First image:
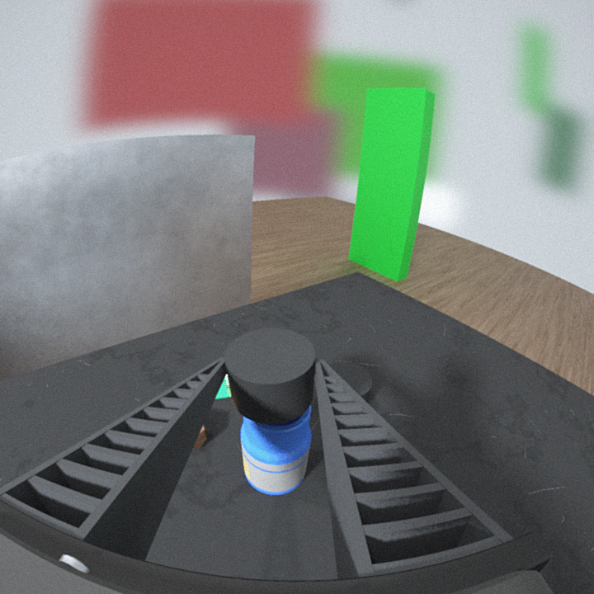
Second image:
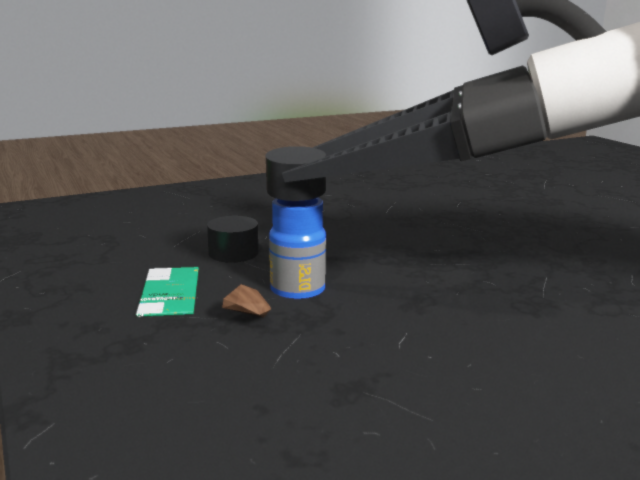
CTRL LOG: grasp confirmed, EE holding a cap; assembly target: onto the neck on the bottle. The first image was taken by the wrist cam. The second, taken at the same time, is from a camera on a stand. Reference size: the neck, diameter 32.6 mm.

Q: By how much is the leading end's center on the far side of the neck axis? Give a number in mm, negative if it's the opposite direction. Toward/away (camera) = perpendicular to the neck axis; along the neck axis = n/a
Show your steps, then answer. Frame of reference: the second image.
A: The second image: leading end at (296, 190), neck at (297, 200)
The first image: leading end at (272, 393), neck at (277, 404)
Let g be the gap along the axis, d the offset away from the second image's camera, and s the offset to the right in the second image
s ≈ -0.9 mm
In the second image it looks 6.5 mm out along the axis: 0.95 g + 0.3 d = 6.5
In the first image it looks -2.3 mm across the axis (right is positive): 0.98 d + 0.21 s = -2.3
Solving: g = 7.5 mm, d = -2.2 mm
So: -2.2
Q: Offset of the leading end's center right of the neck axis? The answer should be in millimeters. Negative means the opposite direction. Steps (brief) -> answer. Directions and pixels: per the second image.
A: Leading end at (296, 190), neck at (297, 200)
Gap along the axis ≈ 7.5 mm
Pushed straight on, it lands at (296, 201)
Its miss has a component of 1.3 px left
Scale that way ≈ 1.55 px/mm
Offset = 1.3 / 1.55 = 0.8 mm
So: -0.8
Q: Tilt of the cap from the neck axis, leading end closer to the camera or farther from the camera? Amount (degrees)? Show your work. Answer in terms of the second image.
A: If it were straight, the cap would be seen about 74° from end-on
It's seen about 70° from end-on
Its rear end leans 74 - 70 = 4° closer to the camera, so its leading end points farther from the camera
So: Farther, 4°
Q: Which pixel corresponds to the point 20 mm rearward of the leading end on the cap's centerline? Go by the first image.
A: (270, 359)
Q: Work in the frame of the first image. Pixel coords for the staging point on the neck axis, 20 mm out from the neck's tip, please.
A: (278, 374)
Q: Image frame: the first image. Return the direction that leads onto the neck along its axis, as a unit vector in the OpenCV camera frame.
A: [-0.07, 0.88, 0.46]
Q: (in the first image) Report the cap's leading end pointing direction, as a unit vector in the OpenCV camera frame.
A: [0.00, 0.89, 0.46]
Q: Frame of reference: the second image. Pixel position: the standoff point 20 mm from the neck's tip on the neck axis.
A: (297, 170)
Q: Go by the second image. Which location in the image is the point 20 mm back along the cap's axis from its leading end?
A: (295, 160)
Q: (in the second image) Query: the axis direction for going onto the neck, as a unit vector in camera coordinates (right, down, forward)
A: [-0.02, 0.94, 0.35]
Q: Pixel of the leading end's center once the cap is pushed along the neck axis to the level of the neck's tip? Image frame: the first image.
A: (272, 404)
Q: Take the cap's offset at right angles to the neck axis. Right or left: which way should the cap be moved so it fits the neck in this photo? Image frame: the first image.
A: right
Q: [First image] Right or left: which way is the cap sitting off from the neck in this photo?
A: left
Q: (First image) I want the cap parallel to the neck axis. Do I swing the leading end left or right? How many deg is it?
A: Left, 4°
